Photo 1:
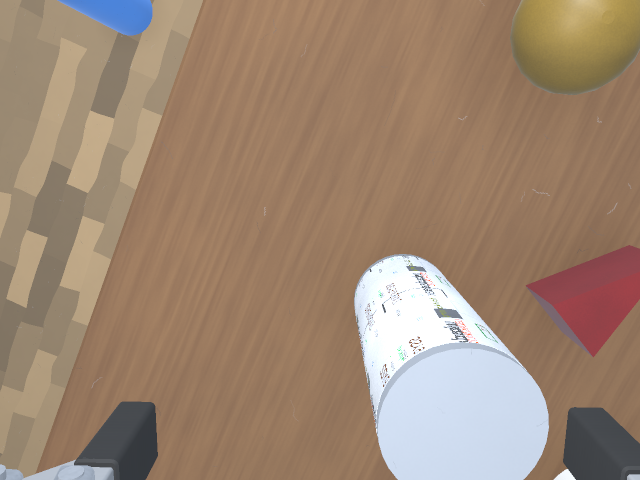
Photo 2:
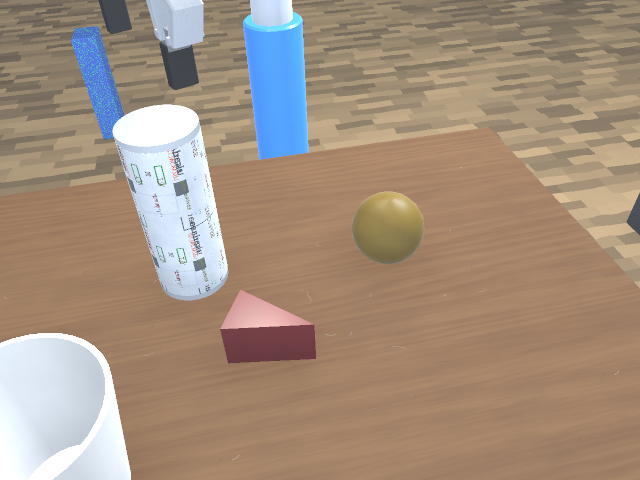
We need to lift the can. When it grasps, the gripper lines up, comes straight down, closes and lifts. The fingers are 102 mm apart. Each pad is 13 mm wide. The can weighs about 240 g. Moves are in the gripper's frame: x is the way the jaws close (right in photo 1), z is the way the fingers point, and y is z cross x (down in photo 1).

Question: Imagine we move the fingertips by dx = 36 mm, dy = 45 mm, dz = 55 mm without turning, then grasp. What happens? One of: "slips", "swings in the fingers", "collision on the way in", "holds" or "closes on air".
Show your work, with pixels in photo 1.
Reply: Open fingertips: (307, 462) and (585, 465)
Their height above the table: 109 mm
Way in: clear.
The fingers overlap it by 25 mm from their tips.
They meet a corner or a slope.
That's too steep for friction to hold.
Answer: slips

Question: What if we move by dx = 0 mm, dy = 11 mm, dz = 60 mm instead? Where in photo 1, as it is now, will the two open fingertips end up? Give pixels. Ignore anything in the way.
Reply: (208, 371) and (489, 374)

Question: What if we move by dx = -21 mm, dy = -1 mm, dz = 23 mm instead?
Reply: (110, 385) and (459, 390)

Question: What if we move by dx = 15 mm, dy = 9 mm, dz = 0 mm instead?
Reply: (216, 462) and (619, 467)

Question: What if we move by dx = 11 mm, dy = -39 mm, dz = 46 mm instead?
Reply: (228, 243) and (546, 246)

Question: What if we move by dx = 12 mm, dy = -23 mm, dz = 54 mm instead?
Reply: (236, 285) and (535, 288)

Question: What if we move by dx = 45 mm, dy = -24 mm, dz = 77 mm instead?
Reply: (334, 265) and (601, 268)
